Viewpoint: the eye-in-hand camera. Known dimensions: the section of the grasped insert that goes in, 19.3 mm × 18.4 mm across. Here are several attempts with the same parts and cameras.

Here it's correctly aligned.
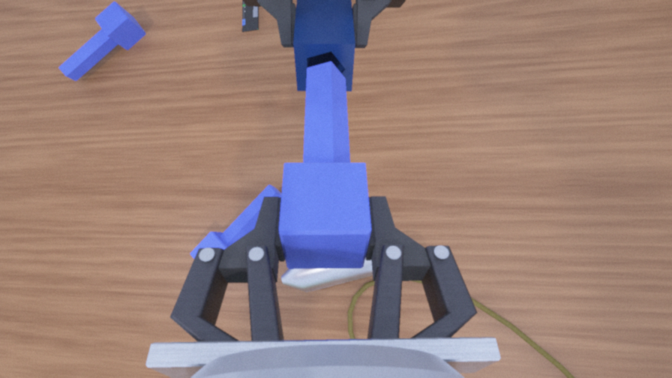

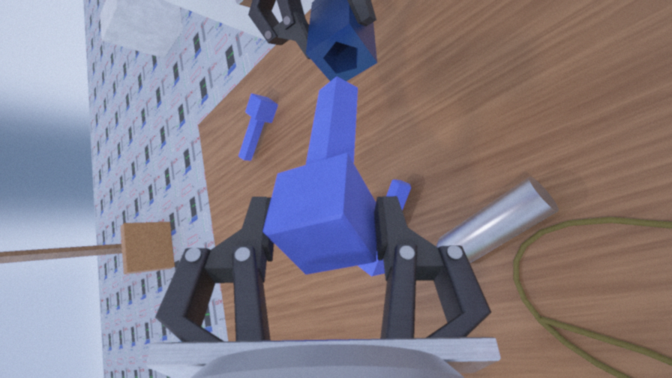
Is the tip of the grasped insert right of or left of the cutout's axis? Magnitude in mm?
Left, 1.2 mm
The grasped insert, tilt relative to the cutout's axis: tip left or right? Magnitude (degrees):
Right, 3.2°
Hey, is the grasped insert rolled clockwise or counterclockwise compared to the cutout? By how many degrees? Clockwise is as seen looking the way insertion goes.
Clockwise, 10.9°
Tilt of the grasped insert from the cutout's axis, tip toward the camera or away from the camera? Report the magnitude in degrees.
Away, 4.4°
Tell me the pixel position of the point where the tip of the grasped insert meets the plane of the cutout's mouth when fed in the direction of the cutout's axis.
(339, 60)
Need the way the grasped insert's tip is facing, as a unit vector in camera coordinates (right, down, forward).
[0.07, -0.74, 0.67]

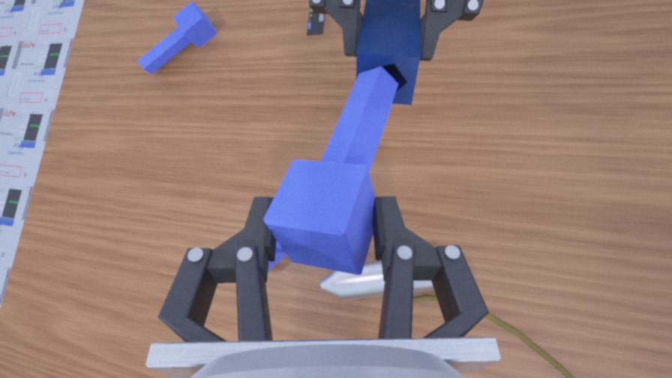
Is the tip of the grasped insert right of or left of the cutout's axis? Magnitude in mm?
Left, 3.5 mm
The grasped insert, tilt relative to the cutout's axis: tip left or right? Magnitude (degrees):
Right, 9.7°
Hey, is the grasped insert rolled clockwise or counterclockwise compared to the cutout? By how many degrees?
Counterclockwise, 12.3°
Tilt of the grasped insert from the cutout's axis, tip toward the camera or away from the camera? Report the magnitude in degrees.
Away, 0.5°
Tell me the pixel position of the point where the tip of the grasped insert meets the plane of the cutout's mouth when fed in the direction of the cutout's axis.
(378, 80)
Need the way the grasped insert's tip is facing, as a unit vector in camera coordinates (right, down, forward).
[0.30, -0.78, 0.56]

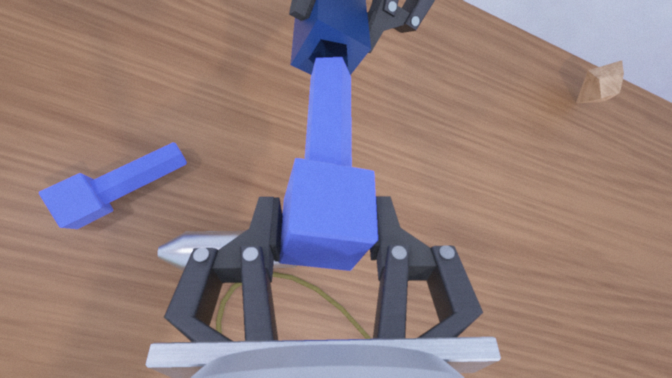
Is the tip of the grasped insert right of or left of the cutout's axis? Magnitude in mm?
Right, 0.2 mm
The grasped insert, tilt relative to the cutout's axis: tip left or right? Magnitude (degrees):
Right, 1.5°
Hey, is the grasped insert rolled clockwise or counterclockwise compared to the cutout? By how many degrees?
Counterclockwise, 16.7°
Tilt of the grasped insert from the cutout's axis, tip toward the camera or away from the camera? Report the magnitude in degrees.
Toward, 2.2°
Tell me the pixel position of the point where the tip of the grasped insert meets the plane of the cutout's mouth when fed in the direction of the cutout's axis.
(330, 62)
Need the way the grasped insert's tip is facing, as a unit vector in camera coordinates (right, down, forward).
[0.02, -0.85, 0.53]

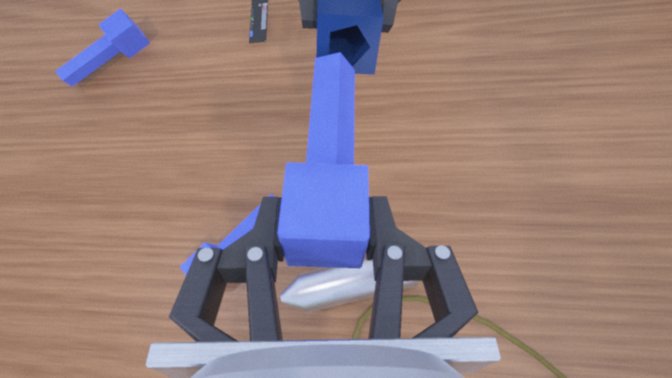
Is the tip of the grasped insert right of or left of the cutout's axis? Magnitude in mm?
Left, 7.2 mm
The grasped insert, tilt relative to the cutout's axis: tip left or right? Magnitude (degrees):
Right, 3.1°
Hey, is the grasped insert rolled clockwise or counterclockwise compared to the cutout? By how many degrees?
Counterclockwise, 2.3°
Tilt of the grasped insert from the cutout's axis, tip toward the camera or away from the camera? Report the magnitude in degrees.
Toward, 10.5°
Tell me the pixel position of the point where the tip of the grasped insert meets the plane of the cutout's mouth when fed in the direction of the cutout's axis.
(333, 64)
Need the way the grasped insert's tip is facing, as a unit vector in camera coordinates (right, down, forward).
[0.03, -0.86, 0.51]

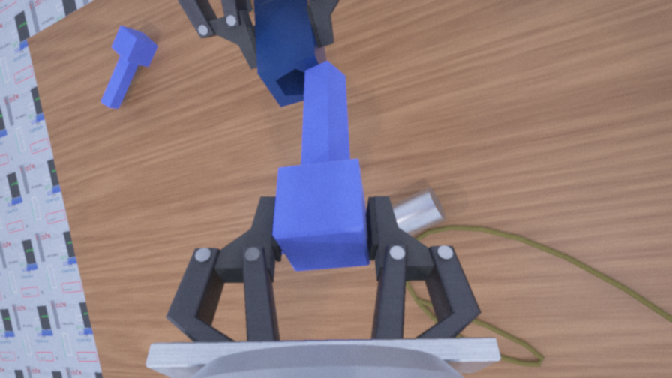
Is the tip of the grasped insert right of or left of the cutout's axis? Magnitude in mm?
Right, 14.0 mm
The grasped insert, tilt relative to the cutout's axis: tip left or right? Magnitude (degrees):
Right, 5.8°
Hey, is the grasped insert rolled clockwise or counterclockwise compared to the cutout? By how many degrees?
Clockwise, 7.5°
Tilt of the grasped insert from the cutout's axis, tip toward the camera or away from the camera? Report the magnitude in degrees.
Away, 10.6°
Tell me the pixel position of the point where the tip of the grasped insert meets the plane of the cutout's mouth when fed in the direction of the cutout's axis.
(324, 74)
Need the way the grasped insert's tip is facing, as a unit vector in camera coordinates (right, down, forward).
[-0.02, -0.82, 0.58]

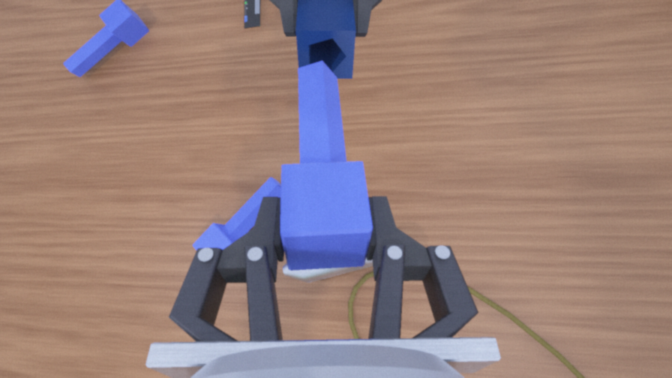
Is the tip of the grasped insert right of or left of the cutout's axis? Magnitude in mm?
Left, 4.9 mm
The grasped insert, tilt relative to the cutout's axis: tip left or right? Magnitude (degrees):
Left, 2.9°
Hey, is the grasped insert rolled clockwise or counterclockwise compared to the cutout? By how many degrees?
0.0°
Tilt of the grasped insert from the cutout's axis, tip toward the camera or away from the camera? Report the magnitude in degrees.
Toward, 0.7°
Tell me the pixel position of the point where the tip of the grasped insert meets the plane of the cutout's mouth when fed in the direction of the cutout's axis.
(316, 56)
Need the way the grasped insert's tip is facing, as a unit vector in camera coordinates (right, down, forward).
[-0.07, -0.82, 0.57]
